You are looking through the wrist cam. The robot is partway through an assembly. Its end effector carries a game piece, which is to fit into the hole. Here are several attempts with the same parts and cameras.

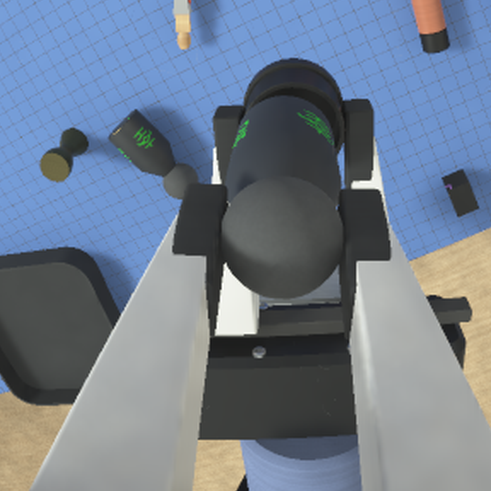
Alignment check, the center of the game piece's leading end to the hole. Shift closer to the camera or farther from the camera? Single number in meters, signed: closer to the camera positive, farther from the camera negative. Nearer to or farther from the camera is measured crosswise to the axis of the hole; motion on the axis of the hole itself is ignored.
-0.0009
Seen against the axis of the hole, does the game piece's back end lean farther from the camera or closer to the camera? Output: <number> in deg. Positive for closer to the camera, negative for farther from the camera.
0

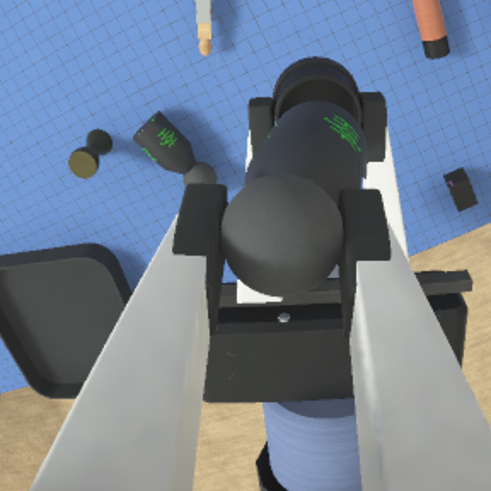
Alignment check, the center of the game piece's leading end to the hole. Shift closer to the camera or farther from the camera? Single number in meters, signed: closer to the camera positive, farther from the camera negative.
-0.0040
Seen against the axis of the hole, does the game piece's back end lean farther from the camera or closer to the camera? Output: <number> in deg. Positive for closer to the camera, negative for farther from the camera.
2

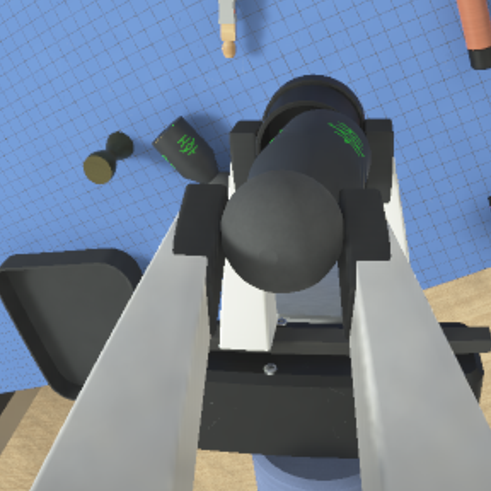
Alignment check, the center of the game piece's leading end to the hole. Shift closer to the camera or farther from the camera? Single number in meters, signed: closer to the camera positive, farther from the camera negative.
-0.0019
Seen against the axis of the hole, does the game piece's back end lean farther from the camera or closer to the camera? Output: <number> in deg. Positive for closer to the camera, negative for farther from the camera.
4

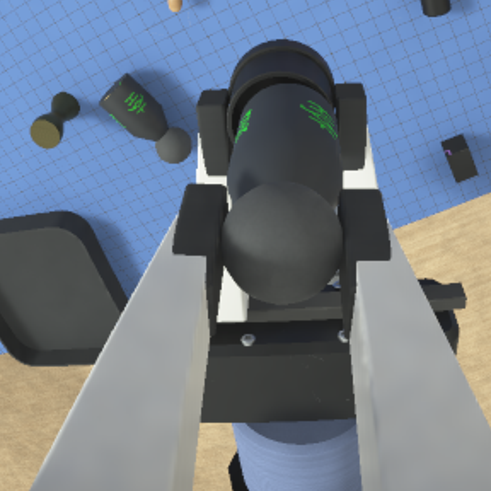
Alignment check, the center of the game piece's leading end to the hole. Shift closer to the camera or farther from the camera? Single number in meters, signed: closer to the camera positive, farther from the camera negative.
0.0004
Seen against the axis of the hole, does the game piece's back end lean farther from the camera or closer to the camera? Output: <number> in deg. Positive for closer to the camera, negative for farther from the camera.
0

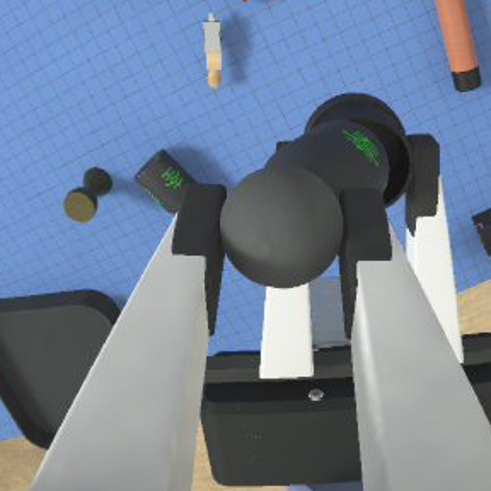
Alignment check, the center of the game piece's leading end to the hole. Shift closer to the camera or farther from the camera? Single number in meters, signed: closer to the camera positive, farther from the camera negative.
-0.0034
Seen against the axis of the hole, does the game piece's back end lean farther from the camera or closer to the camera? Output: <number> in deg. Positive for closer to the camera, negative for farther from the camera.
11

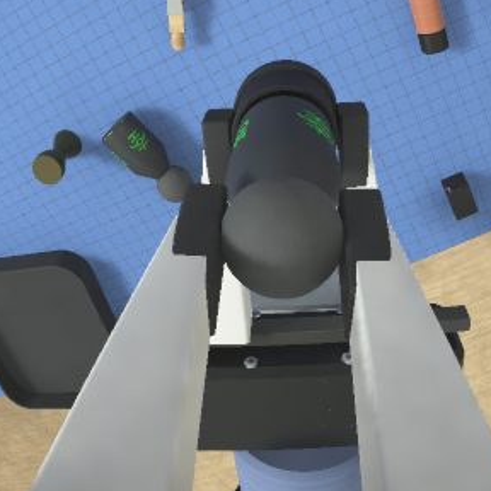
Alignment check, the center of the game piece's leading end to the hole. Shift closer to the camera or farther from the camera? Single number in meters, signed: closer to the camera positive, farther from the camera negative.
0.0000
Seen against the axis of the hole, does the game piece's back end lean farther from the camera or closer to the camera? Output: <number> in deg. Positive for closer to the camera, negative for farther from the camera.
0

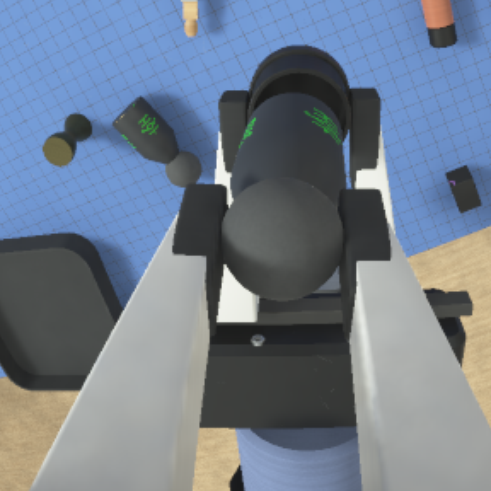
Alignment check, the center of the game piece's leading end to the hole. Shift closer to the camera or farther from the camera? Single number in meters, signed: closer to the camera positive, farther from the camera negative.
0.0022
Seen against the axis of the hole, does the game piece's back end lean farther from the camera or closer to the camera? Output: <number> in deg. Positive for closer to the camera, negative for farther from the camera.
-1

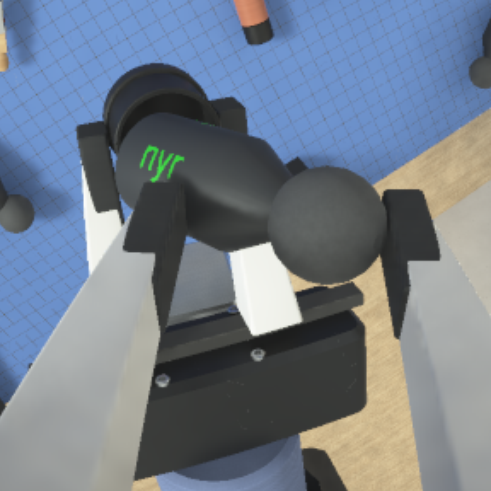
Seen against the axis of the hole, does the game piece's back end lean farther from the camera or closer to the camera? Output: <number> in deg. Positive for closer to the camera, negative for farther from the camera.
-11
